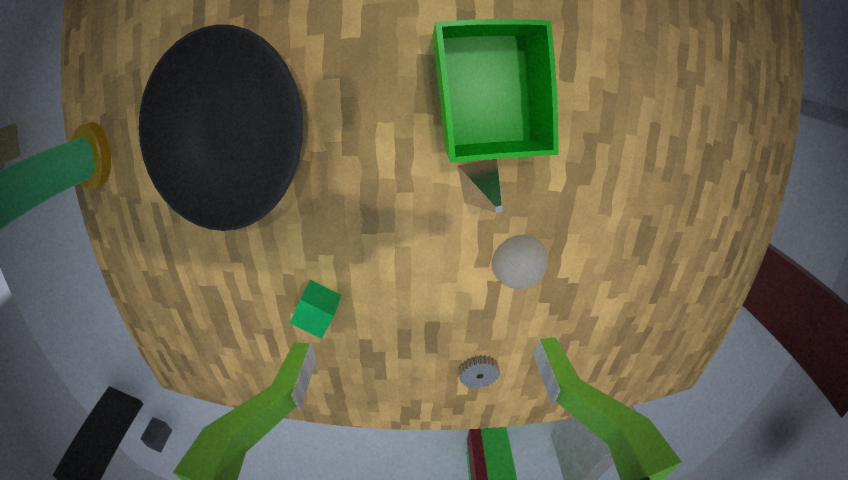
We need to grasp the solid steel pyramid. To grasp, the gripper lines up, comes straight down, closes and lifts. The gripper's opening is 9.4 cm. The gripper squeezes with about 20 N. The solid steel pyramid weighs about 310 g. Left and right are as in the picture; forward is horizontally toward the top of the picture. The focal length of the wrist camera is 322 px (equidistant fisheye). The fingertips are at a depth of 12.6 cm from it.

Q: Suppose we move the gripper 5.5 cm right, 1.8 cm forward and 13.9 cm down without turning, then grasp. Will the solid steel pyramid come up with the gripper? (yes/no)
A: yes
